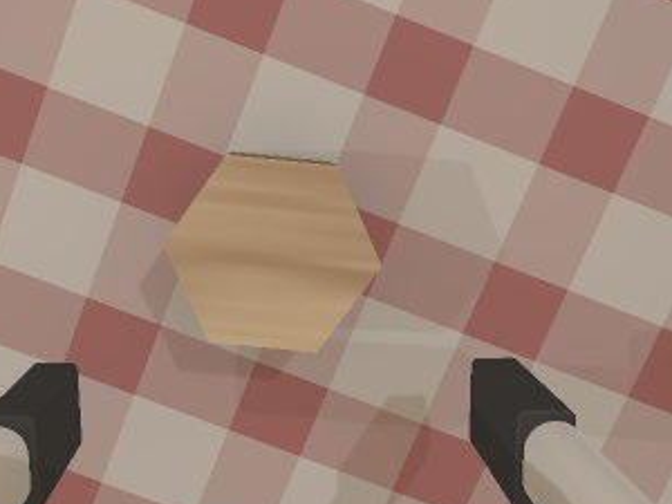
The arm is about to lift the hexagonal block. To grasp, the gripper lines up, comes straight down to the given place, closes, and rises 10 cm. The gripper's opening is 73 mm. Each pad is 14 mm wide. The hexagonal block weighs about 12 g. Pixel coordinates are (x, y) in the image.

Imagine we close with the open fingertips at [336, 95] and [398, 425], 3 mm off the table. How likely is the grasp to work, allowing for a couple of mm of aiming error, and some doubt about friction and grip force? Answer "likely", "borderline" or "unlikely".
borderline
